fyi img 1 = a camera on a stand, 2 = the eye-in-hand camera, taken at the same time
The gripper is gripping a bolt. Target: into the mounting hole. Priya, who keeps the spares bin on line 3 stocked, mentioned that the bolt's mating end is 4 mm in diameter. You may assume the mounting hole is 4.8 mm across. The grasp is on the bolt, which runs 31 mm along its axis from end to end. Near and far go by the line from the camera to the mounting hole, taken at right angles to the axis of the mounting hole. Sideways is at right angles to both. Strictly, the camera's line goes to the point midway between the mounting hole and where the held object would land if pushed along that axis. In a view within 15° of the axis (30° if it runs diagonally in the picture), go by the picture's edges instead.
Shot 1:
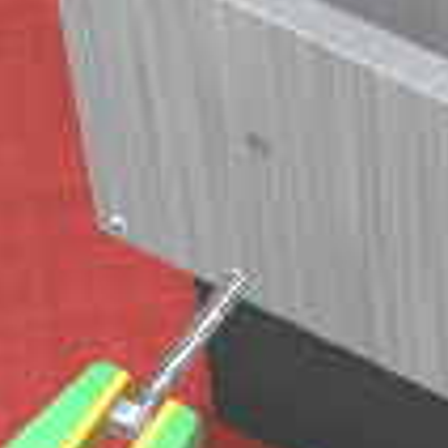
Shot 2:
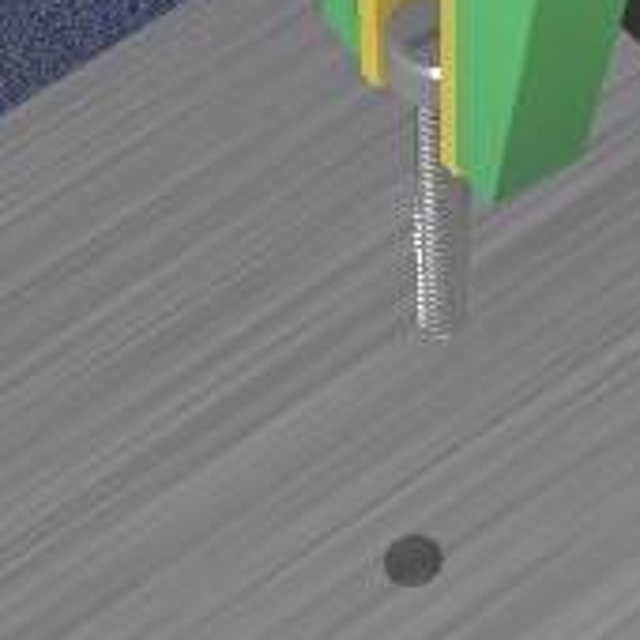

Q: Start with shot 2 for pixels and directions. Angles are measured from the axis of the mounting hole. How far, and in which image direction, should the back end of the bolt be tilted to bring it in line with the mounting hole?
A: 7° to the left

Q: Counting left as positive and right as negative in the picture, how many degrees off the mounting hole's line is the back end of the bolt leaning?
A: -7°

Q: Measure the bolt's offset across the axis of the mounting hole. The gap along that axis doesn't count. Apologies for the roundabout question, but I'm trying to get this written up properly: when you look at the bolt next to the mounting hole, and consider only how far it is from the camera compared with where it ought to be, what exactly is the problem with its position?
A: It's too far from the camera

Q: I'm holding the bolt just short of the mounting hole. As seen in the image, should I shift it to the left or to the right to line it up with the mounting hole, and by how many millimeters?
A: To the left, 7 mm
